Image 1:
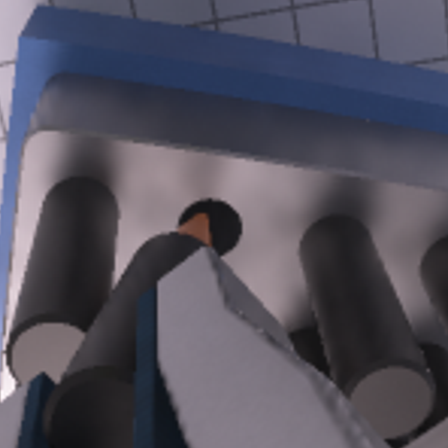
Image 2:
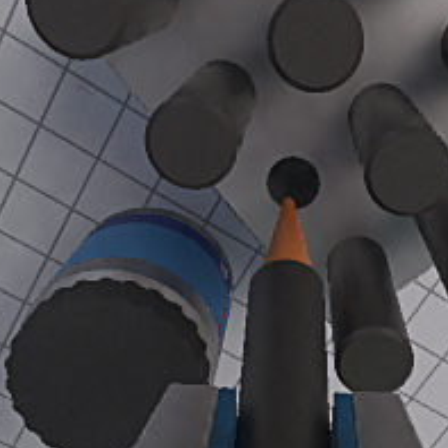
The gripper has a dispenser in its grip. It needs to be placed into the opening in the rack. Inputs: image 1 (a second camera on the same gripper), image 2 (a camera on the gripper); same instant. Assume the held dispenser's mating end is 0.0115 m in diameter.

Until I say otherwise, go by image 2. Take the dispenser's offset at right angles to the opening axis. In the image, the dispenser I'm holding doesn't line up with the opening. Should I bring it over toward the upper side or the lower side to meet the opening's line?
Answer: upper
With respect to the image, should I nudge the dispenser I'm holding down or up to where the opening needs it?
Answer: up
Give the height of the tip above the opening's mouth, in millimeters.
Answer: 3 mm
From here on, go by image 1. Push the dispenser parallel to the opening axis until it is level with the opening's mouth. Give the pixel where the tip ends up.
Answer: (201, 212)
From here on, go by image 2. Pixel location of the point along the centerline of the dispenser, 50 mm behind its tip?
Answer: (285, 336)
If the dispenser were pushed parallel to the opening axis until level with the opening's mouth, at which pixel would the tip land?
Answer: (288, 198)
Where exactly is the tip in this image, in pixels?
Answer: (288, 202)
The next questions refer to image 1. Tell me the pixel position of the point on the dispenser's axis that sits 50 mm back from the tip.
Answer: (162, 310)
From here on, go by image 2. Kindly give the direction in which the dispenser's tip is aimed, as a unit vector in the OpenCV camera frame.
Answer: [-0.04, -0.63, 0.77]
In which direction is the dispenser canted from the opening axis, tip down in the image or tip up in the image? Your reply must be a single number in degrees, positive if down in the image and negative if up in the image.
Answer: -12.3
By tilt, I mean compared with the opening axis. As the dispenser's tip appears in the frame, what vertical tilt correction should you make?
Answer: Tip tilted down
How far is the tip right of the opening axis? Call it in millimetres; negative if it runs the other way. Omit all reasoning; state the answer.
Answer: -1
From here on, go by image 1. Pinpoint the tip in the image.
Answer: (201, 218)
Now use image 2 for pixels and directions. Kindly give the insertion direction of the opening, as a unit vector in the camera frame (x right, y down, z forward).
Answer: [-0.04, -0.45, 0.89]
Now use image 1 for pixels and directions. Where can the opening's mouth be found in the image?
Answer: (209, 229)
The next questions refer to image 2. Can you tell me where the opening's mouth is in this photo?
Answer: (293, 183)
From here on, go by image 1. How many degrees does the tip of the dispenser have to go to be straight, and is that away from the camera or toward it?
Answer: 9.8°, toward the camera
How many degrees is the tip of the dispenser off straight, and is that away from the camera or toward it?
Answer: 9.8°, away from the camera
